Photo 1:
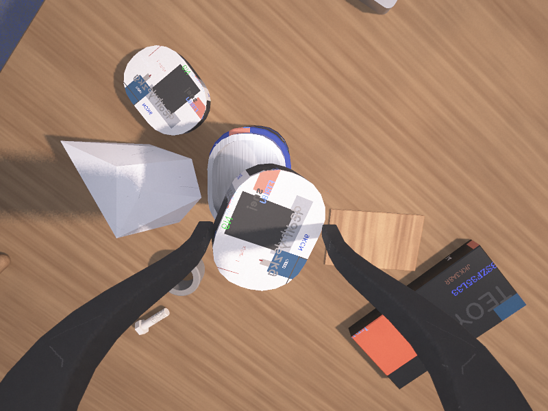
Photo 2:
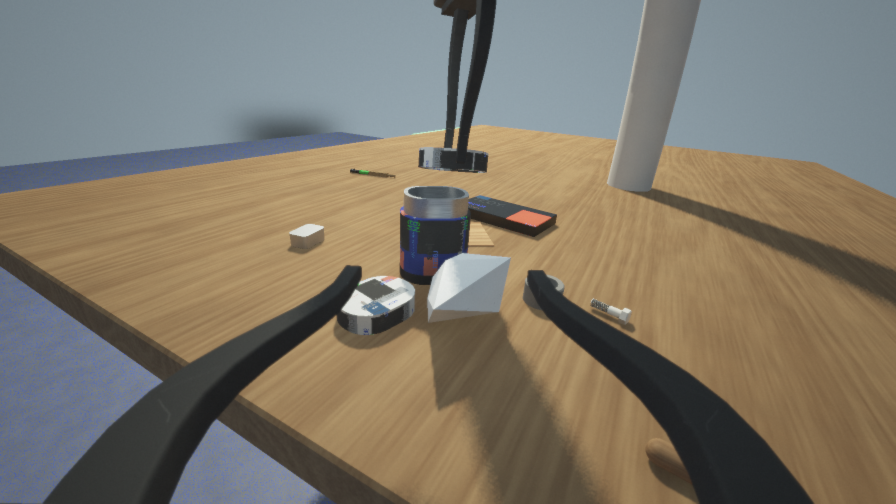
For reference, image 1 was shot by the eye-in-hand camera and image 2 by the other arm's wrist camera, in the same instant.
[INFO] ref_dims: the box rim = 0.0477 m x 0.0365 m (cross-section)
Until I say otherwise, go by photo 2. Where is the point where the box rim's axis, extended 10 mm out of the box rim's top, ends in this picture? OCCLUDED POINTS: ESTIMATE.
(437, 178)
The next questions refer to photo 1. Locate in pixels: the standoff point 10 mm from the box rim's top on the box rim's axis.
(244, 189)
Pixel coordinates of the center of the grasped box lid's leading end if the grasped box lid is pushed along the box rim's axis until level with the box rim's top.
(265, 213)
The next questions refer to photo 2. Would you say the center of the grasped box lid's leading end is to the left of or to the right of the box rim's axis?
Right
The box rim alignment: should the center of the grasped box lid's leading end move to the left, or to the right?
Left
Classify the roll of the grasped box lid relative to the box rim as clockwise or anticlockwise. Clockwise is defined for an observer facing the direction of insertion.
Clockwise
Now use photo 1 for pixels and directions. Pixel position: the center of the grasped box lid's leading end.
(263, 221)
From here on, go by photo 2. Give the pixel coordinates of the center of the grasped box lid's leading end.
(452, 170)
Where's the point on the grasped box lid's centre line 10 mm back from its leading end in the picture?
(453, 156)
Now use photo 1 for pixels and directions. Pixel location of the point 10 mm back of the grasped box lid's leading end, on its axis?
(268, 229)
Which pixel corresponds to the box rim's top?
(246, 185)
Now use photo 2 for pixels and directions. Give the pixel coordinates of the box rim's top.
(436, 192)
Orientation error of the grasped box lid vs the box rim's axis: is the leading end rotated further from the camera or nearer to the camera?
Nearer
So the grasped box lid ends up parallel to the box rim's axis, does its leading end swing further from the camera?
Yes
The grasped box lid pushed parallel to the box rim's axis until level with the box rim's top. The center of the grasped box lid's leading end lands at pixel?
(451, 189)
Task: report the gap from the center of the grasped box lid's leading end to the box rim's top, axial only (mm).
14.5
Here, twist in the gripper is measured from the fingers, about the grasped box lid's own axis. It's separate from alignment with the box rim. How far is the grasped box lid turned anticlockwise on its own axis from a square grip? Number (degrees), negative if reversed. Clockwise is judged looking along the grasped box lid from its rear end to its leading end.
-23
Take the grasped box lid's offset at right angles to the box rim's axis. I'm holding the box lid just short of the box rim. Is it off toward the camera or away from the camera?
It's off away from the camera.
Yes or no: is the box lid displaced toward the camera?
No
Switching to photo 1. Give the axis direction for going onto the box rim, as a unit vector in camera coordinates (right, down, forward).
[0.02, -0.23, 0.97]
